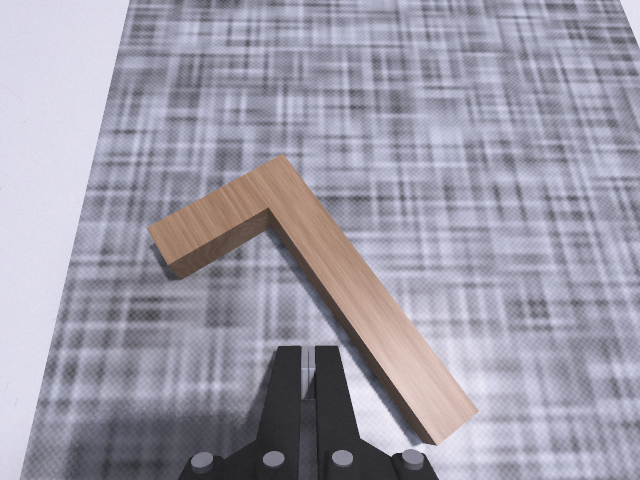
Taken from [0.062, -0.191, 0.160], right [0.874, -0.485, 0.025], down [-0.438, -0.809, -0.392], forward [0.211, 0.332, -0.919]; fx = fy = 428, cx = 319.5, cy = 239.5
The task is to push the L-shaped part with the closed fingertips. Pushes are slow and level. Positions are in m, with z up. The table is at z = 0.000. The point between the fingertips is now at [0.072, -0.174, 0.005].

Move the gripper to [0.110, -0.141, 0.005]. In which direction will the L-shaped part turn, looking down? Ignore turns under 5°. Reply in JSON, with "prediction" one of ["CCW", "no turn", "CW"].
{"prediction": "CCW"}
